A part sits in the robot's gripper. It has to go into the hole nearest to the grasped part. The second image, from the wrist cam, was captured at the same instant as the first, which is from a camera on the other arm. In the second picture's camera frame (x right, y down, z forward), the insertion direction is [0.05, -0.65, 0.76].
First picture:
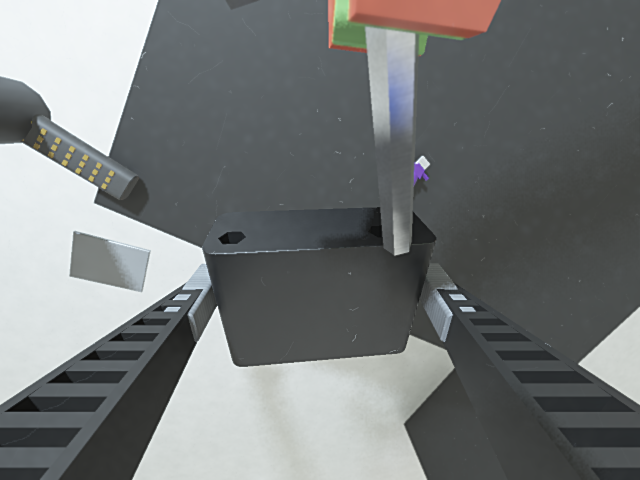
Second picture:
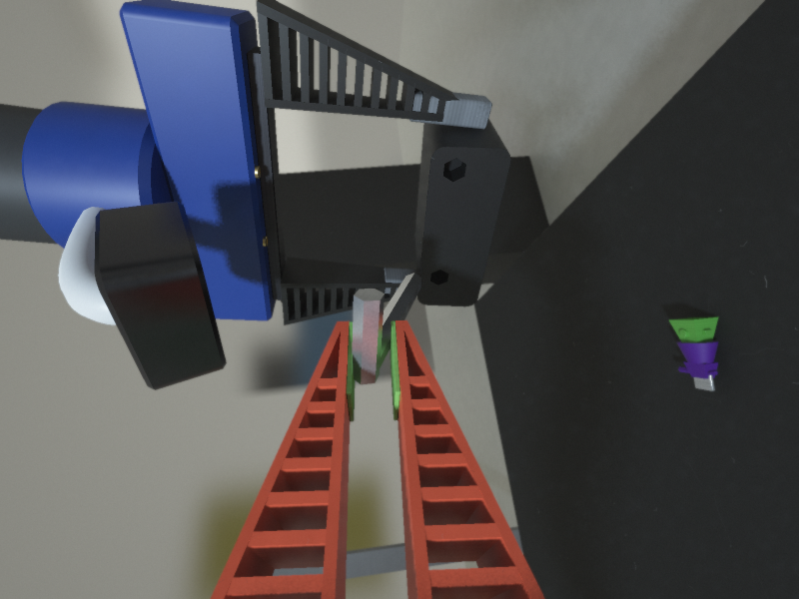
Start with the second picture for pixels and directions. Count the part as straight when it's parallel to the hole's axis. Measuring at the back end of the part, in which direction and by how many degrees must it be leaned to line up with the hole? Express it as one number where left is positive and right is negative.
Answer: -12°

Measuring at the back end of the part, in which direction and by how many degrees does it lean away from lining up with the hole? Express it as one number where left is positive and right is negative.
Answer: +12°
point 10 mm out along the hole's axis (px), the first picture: [384, 206]

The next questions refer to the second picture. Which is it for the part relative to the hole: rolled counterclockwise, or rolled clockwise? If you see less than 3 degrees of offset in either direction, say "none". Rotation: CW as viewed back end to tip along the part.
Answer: none
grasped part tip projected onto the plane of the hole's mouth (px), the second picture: [413, 279]
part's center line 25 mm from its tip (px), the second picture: [401, 303]
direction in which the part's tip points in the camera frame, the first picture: [0.23, 0.65, 0.72]
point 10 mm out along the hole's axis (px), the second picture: [441, 291]
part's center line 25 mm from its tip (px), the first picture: [396, 183]
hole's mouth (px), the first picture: [381, 231]
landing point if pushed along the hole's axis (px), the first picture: [396, 249]
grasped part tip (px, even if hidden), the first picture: [397, 245]
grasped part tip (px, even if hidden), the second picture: [414, 281]
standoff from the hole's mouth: 1.5 mm

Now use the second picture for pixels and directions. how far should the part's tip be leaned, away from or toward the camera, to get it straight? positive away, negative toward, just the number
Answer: -18°

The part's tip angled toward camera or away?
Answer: away
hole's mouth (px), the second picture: [439, 277]

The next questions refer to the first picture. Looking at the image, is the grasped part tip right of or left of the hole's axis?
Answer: right

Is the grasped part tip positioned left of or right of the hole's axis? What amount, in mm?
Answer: 6.2 mm right
